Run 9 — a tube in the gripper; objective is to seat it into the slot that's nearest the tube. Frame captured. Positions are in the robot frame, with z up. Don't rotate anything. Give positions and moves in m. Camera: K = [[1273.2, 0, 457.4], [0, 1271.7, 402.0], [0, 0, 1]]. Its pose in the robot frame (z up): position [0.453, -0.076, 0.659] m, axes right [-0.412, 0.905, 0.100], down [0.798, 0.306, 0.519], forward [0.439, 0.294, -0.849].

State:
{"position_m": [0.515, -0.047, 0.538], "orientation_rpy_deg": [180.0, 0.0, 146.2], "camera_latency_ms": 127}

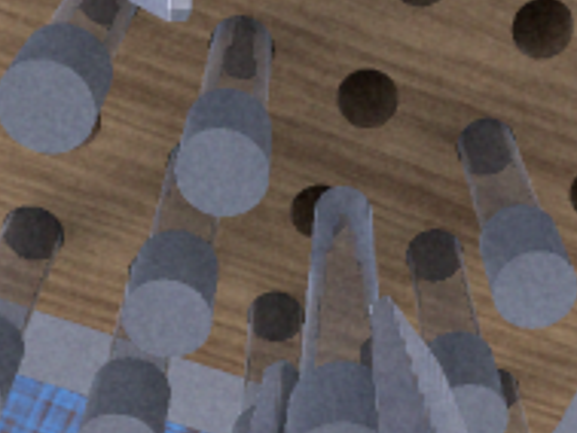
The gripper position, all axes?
[0.515, -0.047, 0.538]

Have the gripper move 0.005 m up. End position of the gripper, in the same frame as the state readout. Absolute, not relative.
[0.515, -0.047, 0.543]

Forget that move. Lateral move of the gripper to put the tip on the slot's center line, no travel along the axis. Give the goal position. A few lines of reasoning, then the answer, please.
Now at [0.515, -0.047, 0.538]
Move by [0.004, -0.002, 0.000]
x: 0.515 + 0.004 = 0.519
y: -0.047 - 0.002 = -0.049
z: 0.538 + 0.000 = 0.538
=> [0.519, -0.049, 0.538]
